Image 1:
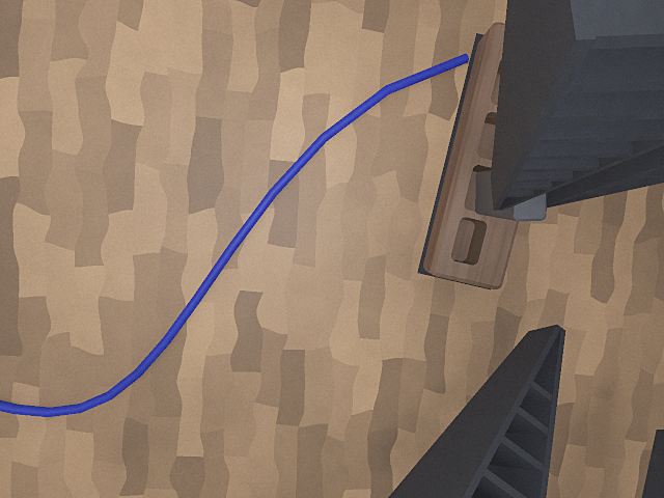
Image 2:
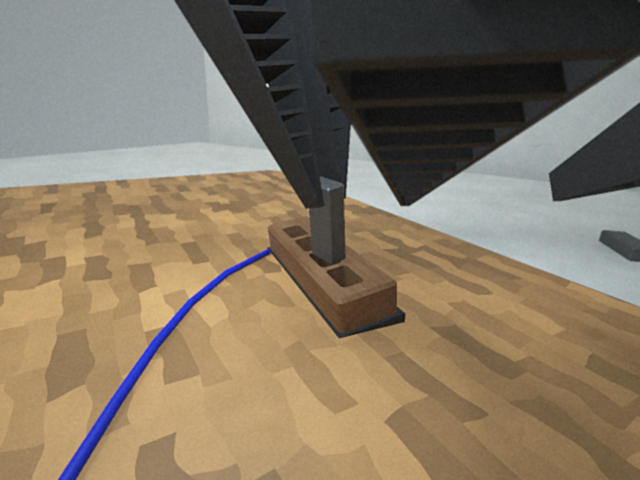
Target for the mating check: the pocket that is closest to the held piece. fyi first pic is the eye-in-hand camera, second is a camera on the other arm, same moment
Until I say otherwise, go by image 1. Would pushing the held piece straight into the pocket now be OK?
No. Tilt the held piece's rear end 4° toward the top of the picture, pivoting on its leading end. Roll it 15° clockwise, as seen from its rear end. Shift the held piece 2 mm toward the top of the picture and 1 mm to the near side. Then slide it straight in.
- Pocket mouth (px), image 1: (482, 189)
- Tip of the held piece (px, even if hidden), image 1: (487, 192)
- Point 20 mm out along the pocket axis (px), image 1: (501, 185)
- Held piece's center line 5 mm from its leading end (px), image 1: (491, 192)
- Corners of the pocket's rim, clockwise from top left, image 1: (474, 163), (501, 170), (490, 215), (462, 208)
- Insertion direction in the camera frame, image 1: [0.03, -0.07, 1.00]
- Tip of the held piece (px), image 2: (328, 256)
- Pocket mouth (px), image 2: (324, 258)
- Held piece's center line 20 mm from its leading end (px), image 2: (326, 221)
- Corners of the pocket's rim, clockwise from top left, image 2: (307, 254), (326, 248), (342, 262), (322, 268)
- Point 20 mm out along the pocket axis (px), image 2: (320, 222)
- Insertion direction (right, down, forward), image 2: [0.10, 0.91, 0.41]
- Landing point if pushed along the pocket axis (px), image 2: (328, 257)
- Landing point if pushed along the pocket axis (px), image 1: (486, 192)
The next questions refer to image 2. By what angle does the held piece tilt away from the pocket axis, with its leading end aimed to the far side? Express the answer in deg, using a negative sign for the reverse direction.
4
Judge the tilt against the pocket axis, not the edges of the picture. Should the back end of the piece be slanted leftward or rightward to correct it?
It should be slanted leftward.
